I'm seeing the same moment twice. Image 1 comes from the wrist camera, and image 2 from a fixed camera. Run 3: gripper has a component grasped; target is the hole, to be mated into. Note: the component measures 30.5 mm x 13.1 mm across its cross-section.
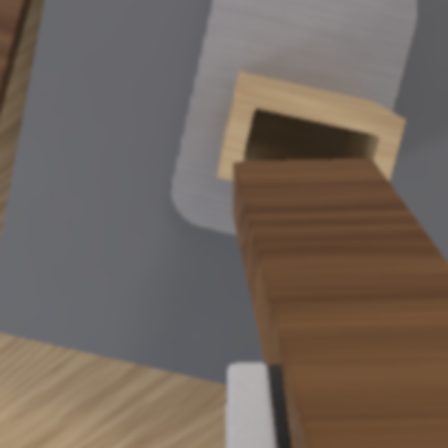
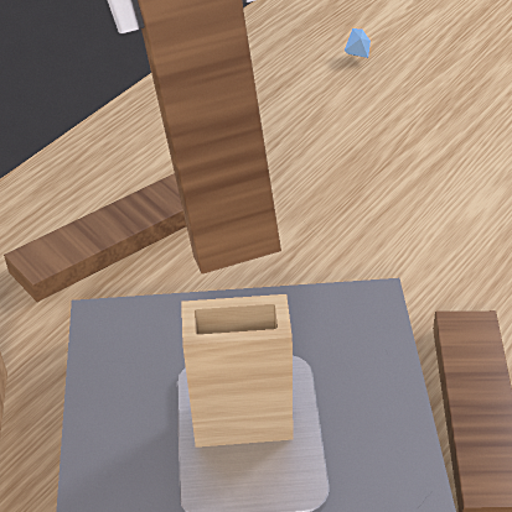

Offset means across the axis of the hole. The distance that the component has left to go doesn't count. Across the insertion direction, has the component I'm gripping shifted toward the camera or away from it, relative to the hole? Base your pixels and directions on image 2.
It has shifted away from the camera.
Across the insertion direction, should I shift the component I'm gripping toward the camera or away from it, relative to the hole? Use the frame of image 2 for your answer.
I should shift it toward the camera.
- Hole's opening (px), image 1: (310, 148)
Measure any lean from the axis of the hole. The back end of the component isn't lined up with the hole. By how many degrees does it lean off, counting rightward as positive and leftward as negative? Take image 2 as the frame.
-6°
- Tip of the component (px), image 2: (237, 253)
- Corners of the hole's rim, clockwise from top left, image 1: (254, 107), (380, 135), (365, 190), (241, 162)
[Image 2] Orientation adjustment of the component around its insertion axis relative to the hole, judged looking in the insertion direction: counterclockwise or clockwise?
clockwise
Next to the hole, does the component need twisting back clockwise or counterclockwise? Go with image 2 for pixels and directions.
clockwise
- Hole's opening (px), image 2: (235, 319)
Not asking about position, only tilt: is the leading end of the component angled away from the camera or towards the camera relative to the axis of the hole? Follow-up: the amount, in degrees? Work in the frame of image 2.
Towards, 7°
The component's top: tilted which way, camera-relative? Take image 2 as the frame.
Away from the camera.
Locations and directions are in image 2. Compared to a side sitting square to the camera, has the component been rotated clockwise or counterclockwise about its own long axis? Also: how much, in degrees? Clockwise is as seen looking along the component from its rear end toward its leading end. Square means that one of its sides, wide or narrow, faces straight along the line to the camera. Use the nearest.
Counterclockwise, 10°
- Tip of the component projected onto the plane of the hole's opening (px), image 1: (295, 171)
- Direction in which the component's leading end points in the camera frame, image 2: [0.12, 0.74, 0.66]
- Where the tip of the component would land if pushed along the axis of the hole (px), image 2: (240, 307)
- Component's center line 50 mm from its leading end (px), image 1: (341, 275)
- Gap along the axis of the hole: 28 mm
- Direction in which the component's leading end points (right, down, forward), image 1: [-0.01, -0.35, 0.94]
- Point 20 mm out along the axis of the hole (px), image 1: (316, 159)
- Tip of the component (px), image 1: (302, 189)
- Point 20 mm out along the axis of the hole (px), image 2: (233, 280)
